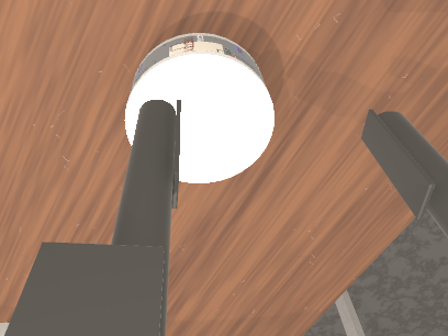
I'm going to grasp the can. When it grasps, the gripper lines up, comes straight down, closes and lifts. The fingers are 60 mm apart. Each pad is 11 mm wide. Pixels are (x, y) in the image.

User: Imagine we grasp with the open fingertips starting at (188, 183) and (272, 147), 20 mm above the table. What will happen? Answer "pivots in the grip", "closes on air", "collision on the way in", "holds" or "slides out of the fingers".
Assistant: slides out of the fingers
